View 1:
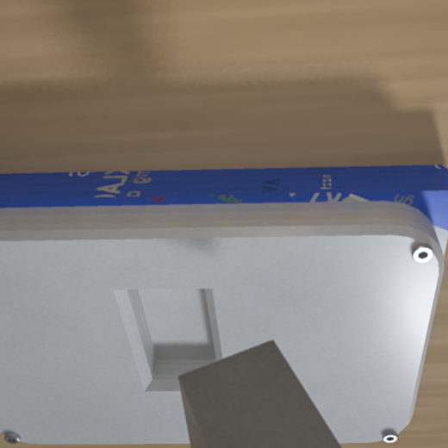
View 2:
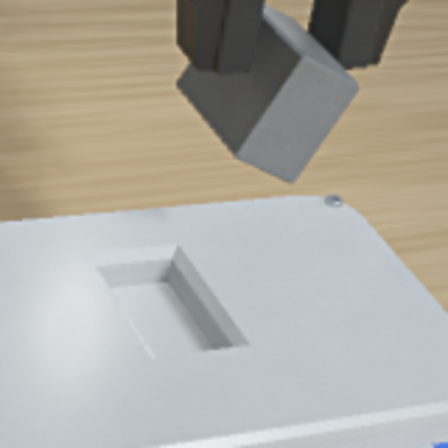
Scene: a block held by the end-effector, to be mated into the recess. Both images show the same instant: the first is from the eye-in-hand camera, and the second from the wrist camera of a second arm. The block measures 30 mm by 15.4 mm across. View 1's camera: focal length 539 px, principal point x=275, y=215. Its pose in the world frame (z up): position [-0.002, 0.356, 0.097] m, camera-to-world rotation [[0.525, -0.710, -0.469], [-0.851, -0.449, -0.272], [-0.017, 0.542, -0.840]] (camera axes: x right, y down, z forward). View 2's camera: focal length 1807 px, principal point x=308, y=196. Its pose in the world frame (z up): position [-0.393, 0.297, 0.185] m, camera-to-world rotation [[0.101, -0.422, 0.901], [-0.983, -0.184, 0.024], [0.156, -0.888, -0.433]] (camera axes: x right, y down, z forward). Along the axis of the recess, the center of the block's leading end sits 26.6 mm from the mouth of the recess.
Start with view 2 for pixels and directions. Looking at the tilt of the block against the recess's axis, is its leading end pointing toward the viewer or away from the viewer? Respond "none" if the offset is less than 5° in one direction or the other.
toward
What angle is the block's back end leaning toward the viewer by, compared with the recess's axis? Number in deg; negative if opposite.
-15
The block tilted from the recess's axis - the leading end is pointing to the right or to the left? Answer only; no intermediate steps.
left
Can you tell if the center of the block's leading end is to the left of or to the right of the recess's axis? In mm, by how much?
6.5 mm right
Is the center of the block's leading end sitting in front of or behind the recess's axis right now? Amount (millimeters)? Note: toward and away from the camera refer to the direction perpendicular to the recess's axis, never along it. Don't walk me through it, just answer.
20.8 mm behind
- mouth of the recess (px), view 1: x=175, y=344
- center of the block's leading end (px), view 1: x=231, y=413
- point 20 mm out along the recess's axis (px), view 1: x=158, y=427
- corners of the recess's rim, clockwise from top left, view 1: x=124, y=296, x=203, y=295, x=218, y=385, x=151, y=386
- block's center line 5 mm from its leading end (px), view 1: x=243, y=438
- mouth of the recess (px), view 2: x=165, y=298
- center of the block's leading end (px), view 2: x=231, y=134
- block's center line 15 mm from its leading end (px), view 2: x=274, y=72
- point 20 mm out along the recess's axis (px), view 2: x=182, y=210
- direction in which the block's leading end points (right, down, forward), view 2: [-0.56, 0.80, 0.21]
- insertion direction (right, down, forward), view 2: [-0.19, 0.85, 0.50]
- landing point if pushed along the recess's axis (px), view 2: x=209, y=248
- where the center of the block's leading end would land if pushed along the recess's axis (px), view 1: x=241, y=297
